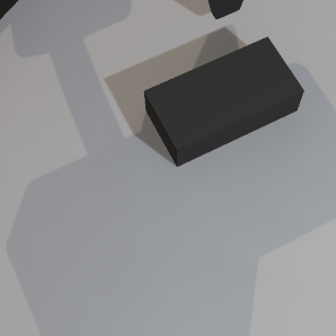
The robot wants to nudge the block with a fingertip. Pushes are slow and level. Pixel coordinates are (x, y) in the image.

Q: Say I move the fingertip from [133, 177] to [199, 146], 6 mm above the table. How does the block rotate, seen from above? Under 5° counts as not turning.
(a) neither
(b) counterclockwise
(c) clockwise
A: b
